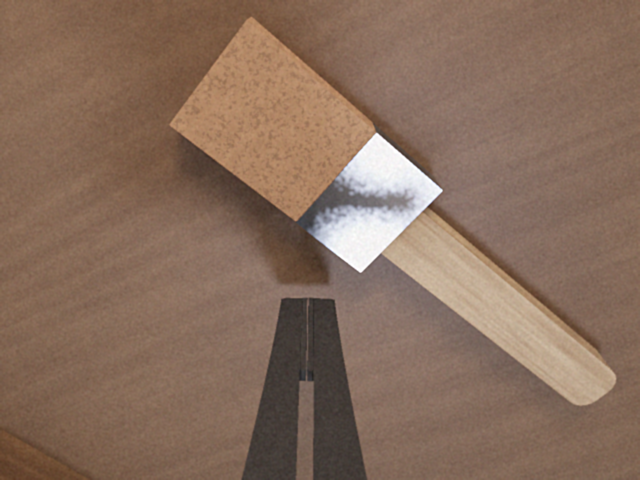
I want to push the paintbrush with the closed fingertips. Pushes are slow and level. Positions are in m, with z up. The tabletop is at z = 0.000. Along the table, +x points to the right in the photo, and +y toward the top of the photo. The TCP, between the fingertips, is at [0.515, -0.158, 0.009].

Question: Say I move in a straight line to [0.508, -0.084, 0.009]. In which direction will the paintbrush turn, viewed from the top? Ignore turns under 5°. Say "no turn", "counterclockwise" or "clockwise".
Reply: clockwise

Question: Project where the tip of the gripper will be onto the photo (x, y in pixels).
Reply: [279, 69]

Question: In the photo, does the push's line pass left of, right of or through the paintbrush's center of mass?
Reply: Left of it
